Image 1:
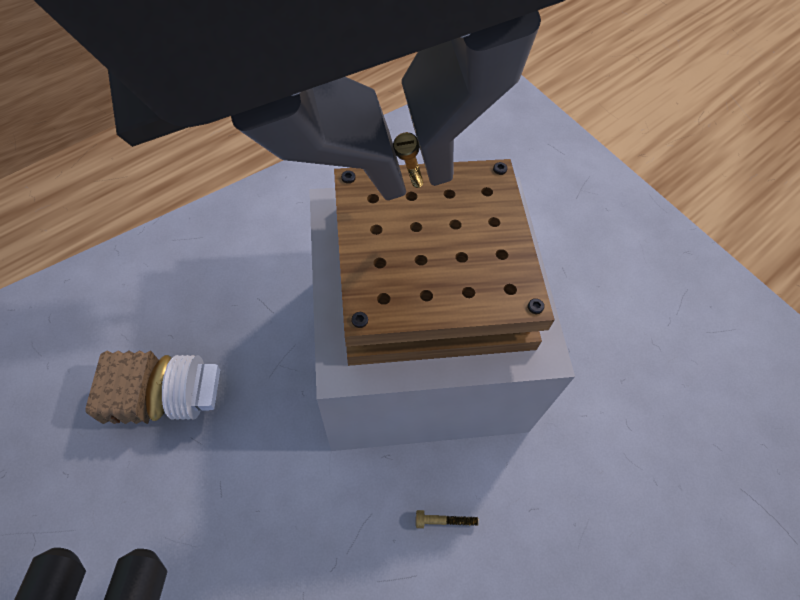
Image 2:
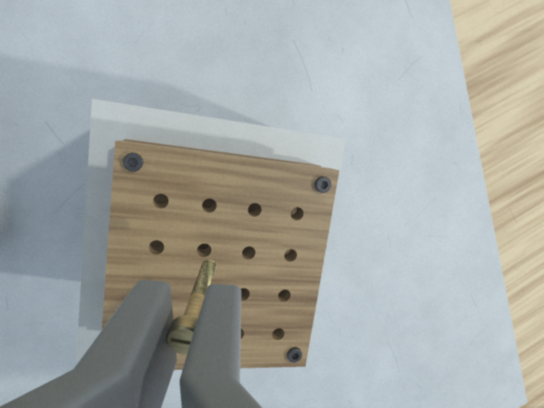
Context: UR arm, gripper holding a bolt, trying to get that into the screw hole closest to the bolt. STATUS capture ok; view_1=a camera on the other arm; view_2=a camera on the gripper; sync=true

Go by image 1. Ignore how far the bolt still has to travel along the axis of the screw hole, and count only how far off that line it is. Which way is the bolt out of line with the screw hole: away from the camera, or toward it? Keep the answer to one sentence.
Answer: It is out of line away from the camera.
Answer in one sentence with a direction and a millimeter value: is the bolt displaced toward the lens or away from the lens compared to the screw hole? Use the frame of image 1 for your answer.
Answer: It is displaced 2.5 mm away from the lens.
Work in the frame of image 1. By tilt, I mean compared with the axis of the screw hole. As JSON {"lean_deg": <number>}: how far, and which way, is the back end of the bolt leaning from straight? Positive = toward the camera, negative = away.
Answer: {"lean_deg": 18}
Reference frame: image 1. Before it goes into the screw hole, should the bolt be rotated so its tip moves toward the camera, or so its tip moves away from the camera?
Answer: It should be rotated so its tip moves toward the camera.
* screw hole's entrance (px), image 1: [416, 227]
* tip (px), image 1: [417, 183]
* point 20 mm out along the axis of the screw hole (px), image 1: [419, 191]
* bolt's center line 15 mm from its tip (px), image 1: [411, 162]
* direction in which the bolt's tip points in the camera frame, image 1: [0.17, 0.21, 0.96]
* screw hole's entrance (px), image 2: [204, 250]
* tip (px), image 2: [209, 265]
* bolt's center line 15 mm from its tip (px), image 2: [197, 301]
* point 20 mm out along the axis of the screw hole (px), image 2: [209, 272]
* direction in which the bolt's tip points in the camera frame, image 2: [0.03, -0.41, 0.91]
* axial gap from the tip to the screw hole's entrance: 21.2 mm
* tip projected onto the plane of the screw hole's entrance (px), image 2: [203, 242]
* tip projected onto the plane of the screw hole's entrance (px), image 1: [414, 221]
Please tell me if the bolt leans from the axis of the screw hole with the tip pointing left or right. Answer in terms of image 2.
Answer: right
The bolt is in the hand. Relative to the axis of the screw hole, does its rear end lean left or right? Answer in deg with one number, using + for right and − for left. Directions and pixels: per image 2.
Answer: -17
